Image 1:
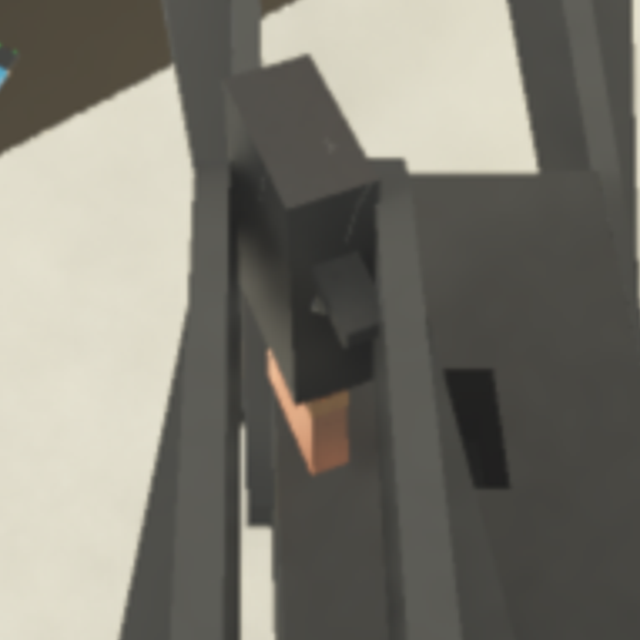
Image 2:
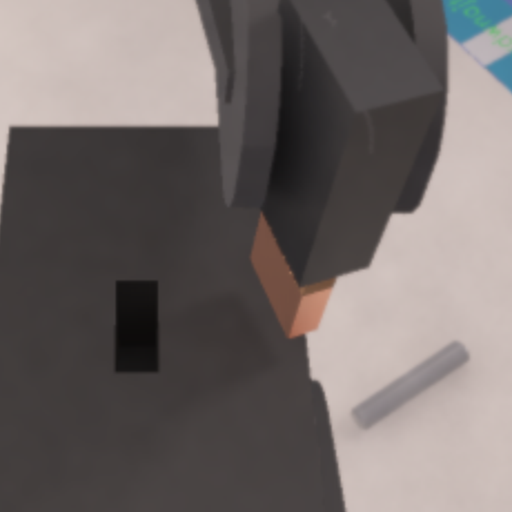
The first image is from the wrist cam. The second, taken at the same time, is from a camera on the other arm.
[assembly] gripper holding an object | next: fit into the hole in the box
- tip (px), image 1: [308, 421]
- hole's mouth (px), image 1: [475, 427]
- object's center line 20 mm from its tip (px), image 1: [302, 248]
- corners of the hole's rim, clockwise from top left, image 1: [442, 368], [493, 368], [511, 489], [457, 489]
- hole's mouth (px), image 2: [136, 325]
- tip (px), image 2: [282, 295]
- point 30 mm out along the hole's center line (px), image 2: [133, 78]
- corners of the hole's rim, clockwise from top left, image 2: [116, 280], [158, 280], [159, 373], [114, 373]
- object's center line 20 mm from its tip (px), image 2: [325, 153]
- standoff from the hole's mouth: 3 mm
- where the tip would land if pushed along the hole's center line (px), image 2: [278, 314]
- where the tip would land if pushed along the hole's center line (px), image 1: [306, 441]
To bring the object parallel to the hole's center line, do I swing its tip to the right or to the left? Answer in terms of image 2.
right
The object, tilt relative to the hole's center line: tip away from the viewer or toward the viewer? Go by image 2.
away
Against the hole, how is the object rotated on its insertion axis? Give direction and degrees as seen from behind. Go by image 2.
Anticlockwise 19°
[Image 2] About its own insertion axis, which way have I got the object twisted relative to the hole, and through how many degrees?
Counterclockwise, through 19 degrees.
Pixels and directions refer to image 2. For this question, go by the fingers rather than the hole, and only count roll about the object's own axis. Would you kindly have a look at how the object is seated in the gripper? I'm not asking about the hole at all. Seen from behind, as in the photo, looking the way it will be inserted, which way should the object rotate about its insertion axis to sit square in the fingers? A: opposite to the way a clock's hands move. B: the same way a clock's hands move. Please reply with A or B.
B
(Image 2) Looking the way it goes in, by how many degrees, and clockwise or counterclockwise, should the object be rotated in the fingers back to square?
It should be rotated 21° clockwise back to square.
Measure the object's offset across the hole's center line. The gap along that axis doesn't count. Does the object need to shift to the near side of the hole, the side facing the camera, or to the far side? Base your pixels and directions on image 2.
near
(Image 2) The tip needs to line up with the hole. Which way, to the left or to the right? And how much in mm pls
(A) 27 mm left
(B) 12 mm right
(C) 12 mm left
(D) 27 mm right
C
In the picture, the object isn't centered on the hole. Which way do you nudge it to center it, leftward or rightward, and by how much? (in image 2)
Leftward, 12 mm
